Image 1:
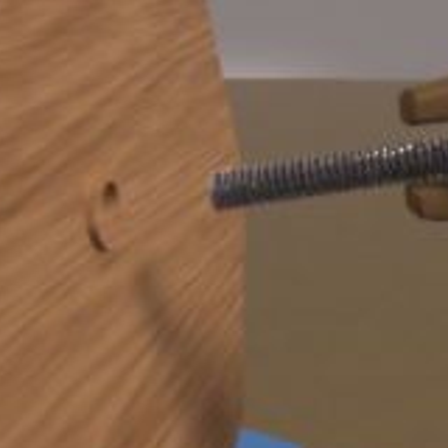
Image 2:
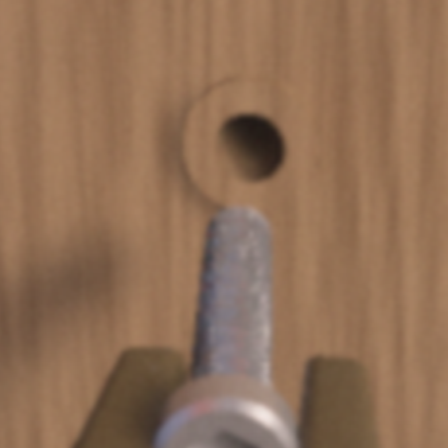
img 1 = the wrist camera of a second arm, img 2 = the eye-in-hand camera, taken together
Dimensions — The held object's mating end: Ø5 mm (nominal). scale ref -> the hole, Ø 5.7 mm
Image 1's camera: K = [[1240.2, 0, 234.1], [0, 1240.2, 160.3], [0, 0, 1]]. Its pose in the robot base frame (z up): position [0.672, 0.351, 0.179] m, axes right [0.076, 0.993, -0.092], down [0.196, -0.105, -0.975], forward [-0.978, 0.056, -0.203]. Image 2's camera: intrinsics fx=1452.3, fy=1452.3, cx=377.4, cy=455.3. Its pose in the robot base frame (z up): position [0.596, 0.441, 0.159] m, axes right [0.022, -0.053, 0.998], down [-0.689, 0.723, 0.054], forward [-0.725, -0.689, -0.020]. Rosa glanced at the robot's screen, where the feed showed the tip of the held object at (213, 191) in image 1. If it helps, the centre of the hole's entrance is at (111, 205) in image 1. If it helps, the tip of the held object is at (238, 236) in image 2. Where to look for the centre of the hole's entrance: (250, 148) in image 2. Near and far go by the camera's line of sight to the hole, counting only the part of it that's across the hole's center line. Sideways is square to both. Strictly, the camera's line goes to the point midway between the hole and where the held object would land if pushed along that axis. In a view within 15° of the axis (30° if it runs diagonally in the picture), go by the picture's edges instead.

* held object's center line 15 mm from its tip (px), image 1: (338, 172)
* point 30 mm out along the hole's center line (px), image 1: (363, 197)
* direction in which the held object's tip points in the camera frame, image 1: [-0.96, 0.15, 0.25]
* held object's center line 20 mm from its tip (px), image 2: (231, 356)
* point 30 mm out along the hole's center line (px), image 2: (191, 285)
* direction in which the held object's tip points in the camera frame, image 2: [-0.06, -0.50, 0.87]
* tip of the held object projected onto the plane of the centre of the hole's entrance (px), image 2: (256, 188)
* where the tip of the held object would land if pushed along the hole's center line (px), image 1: (120, 194)
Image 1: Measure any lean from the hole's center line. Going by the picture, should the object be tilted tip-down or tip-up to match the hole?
tip-up
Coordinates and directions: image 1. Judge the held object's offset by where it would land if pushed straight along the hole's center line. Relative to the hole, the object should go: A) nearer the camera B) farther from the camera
A
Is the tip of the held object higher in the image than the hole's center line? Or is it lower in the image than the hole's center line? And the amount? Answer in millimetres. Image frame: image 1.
1.3 mm higher
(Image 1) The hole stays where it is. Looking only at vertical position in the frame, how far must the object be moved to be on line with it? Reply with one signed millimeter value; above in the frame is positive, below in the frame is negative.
-1.3 mm
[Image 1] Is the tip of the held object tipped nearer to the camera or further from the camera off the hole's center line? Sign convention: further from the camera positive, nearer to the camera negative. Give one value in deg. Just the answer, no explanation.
0
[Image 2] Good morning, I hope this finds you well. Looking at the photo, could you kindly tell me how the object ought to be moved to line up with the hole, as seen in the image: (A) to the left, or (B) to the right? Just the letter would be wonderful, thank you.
A
